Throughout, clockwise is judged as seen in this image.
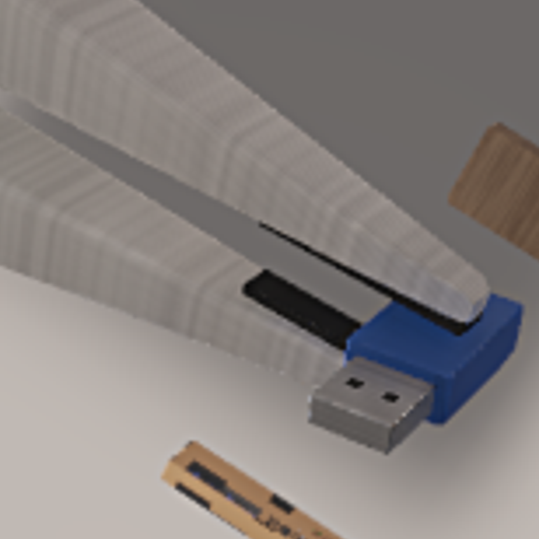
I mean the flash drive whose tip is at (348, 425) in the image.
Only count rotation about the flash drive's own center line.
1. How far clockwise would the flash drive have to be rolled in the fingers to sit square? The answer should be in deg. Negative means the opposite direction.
9.2

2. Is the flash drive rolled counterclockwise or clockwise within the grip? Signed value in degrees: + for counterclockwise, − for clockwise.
9.2
